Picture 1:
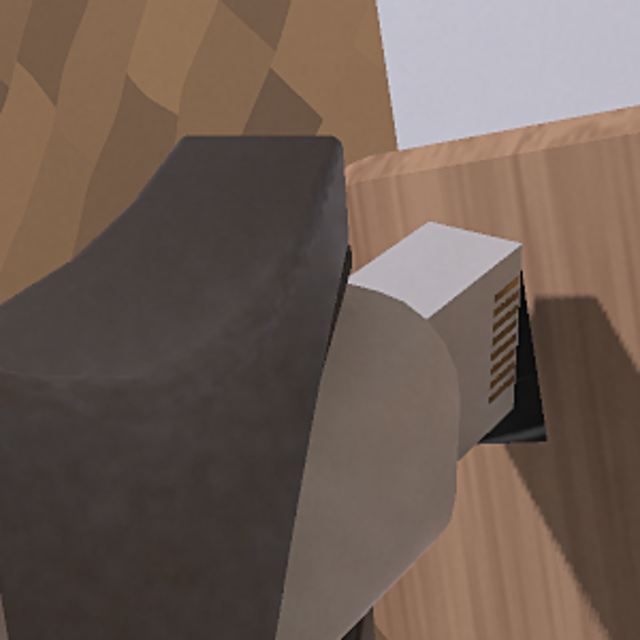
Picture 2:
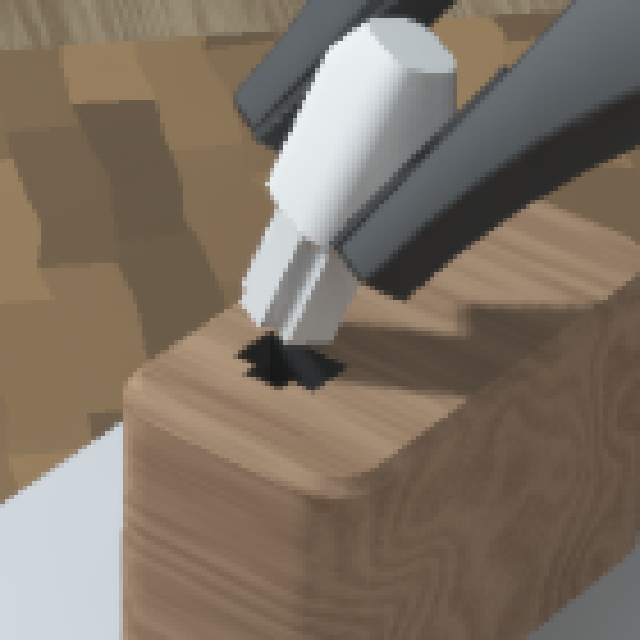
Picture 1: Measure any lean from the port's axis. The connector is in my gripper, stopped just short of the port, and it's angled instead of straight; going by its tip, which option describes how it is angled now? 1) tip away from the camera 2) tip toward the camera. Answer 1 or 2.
1

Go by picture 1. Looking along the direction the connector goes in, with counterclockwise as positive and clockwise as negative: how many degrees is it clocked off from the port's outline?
-22.2°

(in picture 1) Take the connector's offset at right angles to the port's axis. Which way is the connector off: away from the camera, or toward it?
toward

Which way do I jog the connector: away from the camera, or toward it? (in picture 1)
away

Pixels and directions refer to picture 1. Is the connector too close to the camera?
Yes.

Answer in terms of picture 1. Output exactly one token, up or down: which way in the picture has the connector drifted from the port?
up

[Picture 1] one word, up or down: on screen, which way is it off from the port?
up

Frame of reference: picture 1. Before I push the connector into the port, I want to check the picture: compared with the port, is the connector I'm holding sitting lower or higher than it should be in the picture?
higher

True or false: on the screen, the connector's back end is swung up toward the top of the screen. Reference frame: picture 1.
False

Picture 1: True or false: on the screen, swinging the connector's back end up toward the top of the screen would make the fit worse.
False

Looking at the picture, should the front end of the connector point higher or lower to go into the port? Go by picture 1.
lower
